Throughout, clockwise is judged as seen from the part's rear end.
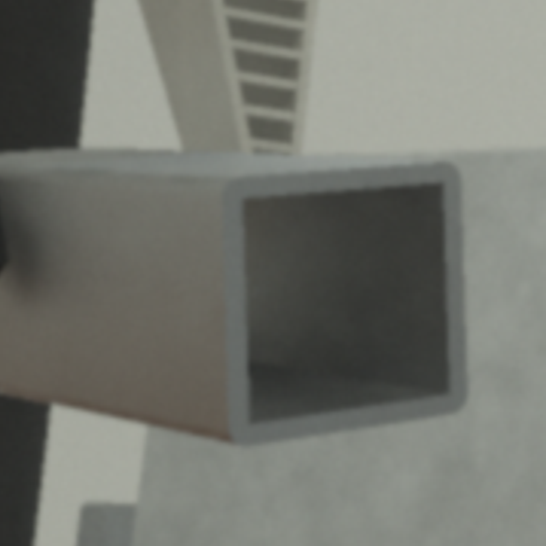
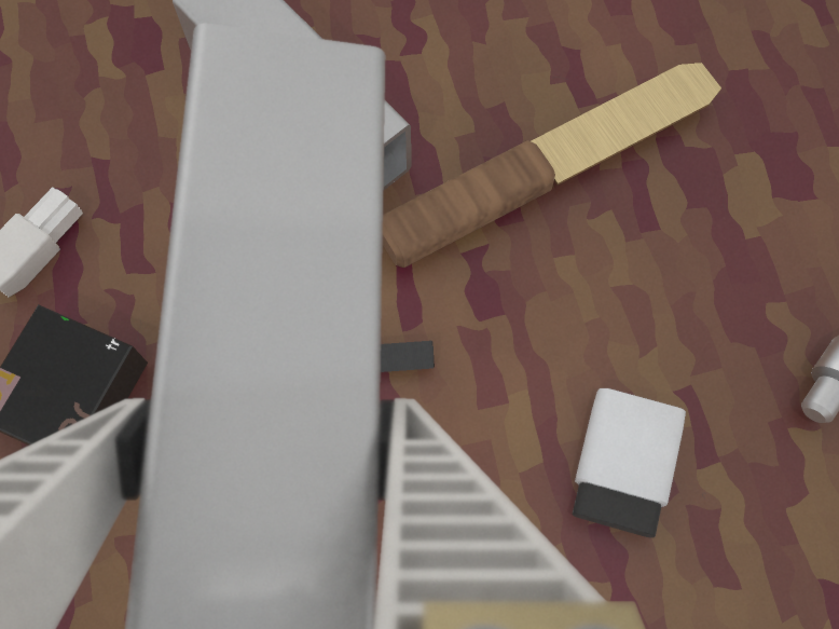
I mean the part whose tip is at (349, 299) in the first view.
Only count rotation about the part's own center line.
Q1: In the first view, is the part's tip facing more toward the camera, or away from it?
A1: toward
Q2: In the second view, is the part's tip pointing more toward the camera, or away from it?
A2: away
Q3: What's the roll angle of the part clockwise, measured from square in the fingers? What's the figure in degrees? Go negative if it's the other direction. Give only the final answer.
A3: +11.3
